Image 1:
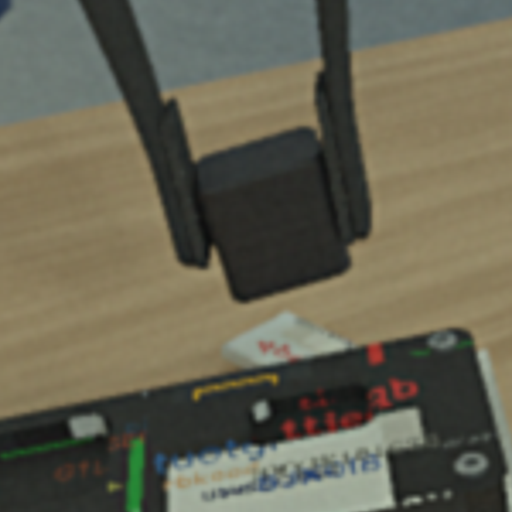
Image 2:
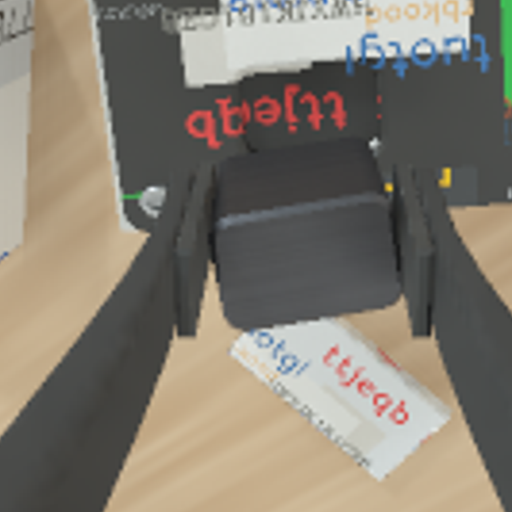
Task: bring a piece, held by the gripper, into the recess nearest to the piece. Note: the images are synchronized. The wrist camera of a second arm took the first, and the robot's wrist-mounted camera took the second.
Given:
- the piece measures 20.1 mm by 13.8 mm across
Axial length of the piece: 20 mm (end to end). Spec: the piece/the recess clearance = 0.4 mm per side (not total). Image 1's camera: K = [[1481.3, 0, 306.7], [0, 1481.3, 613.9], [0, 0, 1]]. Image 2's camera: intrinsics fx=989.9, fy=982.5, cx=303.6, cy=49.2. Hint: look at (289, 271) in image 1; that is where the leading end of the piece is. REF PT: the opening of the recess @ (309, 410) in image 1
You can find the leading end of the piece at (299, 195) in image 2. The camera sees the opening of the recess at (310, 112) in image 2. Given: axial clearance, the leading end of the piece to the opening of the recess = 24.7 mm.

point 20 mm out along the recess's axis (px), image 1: (285, 308)
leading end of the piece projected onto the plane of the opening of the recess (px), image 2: (300, 132)
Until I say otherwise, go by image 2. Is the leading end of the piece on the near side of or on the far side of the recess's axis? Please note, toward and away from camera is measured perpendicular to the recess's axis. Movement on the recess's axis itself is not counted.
far side
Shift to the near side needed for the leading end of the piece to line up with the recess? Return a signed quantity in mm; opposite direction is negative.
+3.1
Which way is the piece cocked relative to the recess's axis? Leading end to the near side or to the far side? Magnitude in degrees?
0°
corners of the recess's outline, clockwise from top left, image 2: (236, 72), (376, 60), (383, 152), (246, 163)
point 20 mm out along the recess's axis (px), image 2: (311, 159)
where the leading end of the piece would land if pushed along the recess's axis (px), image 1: (318, 398)
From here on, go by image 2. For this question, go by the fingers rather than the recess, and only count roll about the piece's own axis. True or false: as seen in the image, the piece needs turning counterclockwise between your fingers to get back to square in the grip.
False
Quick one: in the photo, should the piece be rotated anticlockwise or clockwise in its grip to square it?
It should be rotated clockwise in its grip.
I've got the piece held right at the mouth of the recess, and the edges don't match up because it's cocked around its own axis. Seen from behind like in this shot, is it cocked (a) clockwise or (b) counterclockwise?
b
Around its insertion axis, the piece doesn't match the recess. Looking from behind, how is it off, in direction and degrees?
Counter-clockwise by 4°
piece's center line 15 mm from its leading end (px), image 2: (305, 245)
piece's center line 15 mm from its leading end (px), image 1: (265, 187)
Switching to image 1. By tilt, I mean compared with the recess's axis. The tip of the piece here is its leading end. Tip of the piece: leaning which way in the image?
Right
